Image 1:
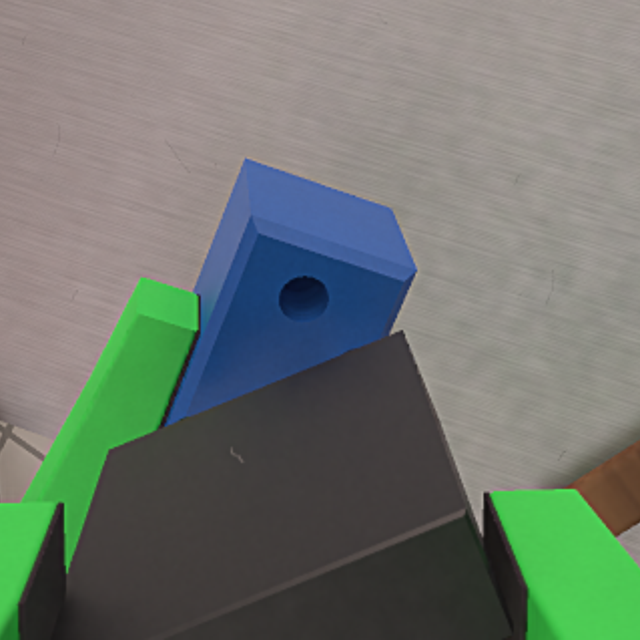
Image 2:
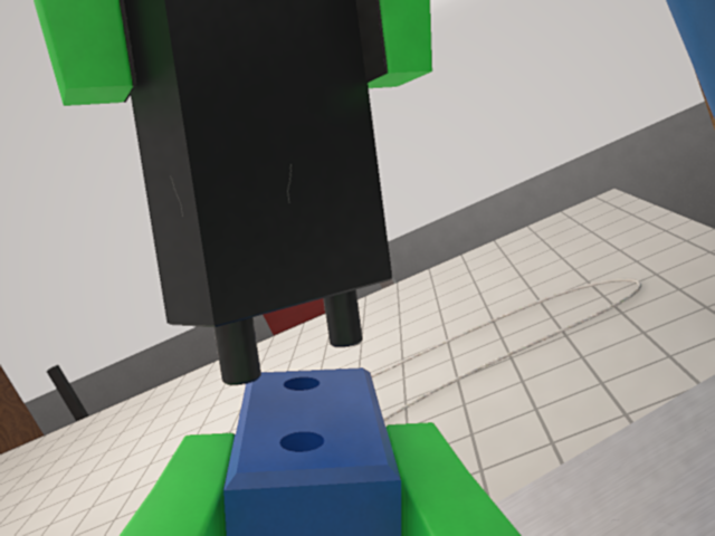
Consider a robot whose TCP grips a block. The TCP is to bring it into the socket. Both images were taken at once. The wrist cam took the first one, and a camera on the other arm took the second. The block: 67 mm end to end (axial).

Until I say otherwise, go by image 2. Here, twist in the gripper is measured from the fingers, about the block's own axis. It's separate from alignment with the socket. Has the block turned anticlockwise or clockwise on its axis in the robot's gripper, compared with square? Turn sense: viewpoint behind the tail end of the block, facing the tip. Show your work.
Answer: Across its tip, its midline runs from (226, 386) to (357, 340)
Square in the fingers, that would run from (211, 381) to (376, 343)
So it's rolled about 22° anticlockwise
Answer: anticlockwise

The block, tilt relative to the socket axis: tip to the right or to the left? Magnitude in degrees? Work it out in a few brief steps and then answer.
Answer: Tip at (298, 361)
50 mm back along its center line: (259, 83)
If it were straight, that would be at (287, 77)
The difference has a component of 30.0 px to the left
At about 5.89 px/mm, that's 30.0 / 5.89 = 5.1 mm
Its tail end leans asin(5.1 / 50) = 6° that way, so its tip points to the right
Answer: right, 6°

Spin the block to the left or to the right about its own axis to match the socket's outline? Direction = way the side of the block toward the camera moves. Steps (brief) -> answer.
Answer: Across its tip, its midline runs from (226, 386) to (357, 340)
Matched to the socket, that would run from (297, 383) to (299, 343)
So it's rolled about 47° to the left
Answer: right

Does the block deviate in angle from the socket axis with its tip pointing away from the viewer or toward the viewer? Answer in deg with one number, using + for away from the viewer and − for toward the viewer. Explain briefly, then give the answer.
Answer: If it were straight, the block would be seen about 70° from end-on
It's seen about 77° from end-on
Its tail end leans 77 - 70 = 7° away from the viewer, so its tip points toward the viewer
Answer: -7

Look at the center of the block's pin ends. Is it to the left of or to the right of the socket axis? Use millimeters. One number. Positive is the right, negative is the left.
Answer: -0.3

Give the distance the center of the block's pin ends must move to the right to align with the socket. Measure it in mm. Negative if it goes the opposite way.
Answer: +0.3
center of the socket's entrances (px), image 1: (273, 373)
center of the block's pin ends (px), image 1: (274, 403)
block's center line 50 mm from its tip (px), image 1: (275, 572)
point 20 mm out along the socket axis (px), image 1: (281, 442)
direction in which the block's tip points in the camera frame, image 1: [-0.08, -0.16, 0.98]
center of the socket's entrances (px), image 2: (301, 409)
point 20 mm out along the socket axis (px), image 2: (298, 305)
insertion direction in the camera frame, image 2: [0.02, 0.98, 0.21]
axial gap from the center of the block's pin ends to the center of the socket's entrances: 9.4 mm
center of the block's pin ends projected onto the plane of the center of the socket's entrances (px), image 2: (300, 409)
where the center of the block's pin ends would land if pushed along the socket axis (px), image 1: (271, 372)

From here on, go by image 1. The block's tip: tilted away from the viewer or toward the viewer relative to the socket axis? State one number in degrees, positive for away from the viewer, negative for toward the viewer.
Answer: +9
